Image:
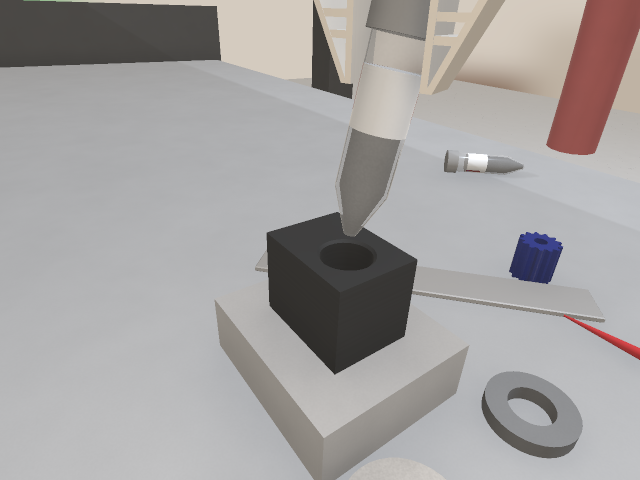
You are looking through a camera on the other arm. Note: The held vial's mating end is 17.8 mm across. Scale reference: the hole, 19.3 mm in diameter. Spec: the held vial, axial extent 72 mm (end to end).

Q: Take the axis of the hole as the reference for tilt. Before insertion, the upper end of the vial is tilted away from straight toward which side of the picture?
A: Right
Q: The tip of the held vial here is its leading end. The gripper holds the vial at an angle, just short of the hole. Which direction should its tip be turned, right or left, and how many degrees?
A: Right, 10 degrees
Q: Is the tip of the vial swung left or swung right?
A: It's swung left.
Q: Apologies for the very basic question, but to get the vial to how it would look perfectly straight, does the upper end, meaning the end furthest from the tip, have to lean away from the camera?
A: No
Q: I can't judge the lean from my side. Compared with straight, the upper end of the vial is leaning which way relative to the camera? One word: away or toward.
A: away
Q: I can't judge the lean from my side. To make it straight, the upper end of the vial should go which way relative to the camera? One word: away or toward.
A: toward
